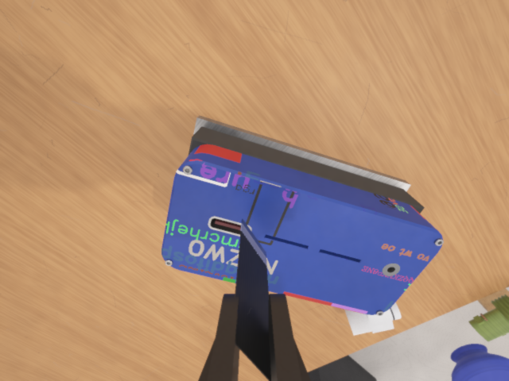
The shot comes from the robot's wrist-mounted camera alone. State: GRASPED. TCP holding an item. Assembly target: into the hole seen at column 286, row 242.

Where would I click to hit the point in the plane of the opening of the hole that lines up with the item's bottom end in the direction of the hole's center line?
[254, 228]
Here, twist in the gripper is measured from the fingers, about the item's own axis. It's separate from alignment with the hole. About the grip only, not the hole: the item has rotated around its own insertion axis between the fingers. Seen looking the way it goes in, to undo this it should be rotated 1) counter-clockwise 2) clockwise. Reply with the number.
2
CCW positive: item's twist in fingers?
+30°
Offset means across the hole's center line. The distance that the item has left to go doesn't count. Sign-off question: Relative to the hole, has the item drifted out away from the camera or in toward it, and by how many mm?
In toward the camera, 10 mm
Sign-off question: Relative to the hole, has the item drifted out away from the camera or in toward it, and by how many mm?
In toward the camera, 10 mm
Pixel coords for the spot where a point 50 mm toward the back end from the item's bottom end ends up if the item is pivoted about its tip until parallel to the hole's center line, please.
[250, 344]
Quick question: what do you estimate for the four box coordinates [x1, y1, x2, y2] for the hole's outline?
[264, 234, 308, 249]
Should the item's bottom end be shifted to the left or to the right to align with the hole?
right
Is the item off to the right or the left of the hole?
It's off to the left.
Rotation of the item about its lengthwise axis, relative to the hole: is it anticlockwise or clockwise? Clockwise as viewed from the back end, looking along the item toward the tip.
clockwise
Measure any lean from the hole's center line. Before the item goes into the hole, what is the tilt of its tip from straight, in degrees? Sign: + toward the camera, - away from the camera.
-4°
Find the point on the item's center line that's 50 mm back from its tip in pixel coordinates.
[254, 337]
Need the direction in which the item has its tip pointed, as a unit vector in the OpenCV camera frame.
[0.00, -0.40, 0.92]
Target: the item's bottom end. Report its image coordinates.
[254, 236]
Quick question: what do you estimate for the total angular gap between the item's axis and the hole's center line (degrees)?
4°
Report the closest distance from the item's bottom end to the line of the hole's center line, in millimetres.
18 mm
